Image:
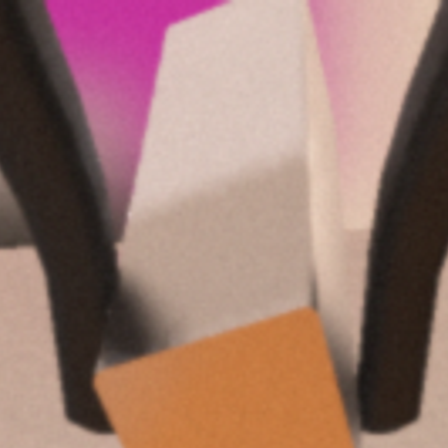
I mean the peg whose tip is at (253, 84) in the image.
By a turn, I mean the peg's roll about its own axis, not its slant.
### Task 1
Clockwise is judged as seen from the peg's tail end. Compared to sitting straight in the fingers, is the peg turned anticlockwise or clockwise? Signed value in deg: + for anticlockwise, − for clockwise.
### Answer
18
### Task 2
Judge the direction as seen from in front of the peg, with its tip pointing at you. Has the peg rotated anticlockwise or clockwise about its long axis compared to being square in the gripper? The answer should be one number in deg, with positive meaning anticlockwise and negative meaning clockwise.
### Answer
-18
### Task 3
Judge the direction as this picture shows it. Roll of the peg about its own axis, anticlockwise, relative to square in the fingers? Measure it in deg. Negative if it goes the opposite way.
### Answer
18
